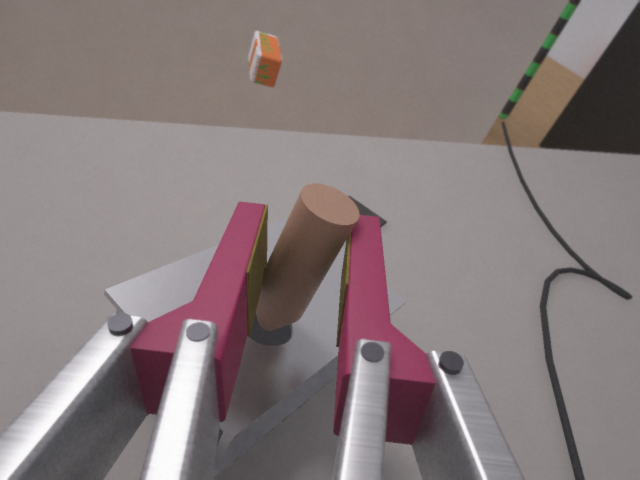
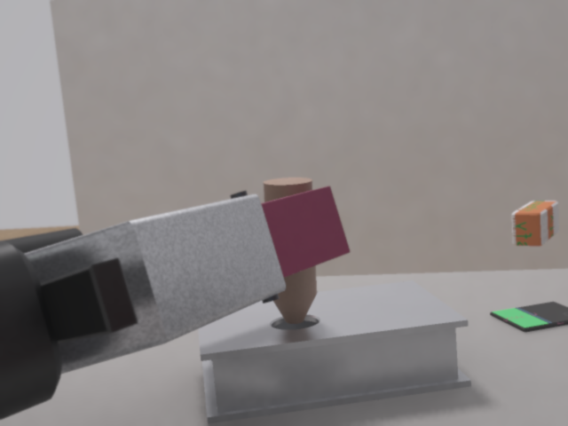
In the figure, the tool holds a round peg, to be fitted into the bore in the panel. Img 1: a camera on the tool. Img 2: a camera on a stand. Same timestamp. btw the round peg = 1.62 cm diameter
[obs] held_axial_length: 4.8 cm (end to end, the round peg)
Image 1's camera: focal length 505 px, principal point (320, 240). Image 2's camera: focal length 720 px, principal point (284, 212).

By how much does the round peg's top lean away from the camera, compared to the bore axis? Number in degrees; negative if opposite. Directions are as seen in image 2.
-2.3
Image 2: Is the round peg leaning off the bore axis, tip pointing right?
No
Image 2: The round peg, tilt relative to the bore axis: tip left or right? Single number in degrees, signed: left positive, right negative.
2.0
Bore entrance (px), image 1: (267, 323)
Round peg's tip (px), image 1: (267, 322)
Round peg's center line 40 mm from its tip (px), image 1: (317, 227)
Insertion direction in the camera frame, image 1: [-0.34, 0.74, 0.58]
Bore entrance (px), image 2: (295, 321)
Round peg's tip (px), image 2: (294, 320)
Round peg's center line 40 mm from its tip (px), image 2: (288, 206)
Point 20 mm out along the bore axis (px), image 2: (290, 264)
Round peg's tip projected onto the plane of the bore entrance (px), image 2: (294, 321)
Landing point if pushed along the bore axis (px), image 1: (267, 323)
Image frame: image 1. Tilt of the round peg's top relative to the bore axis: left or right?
Right
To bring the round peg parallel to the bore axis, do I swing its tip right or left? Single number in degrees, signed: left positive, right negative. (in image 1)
-3.1
